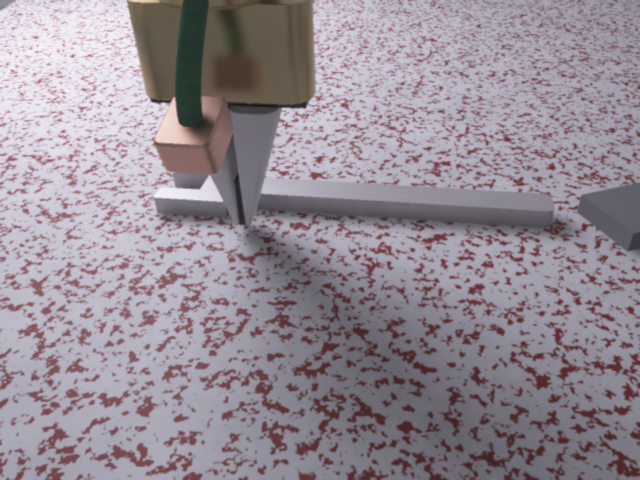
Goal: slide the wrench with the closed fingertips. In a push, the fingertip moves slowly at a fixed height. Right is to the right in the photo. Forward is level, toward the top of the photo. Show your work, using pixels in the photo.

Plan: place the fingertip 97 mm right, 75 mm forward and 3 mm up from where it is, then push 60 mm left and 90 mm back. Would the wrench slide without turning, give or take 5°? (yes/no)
Center of mass: [333, 197]
Path: [368, 165] to [293, 226]
Looking along the push, its line passes 1 mm right of the center of mass.
That leaves almost no lever to turn it.
Answer: yes
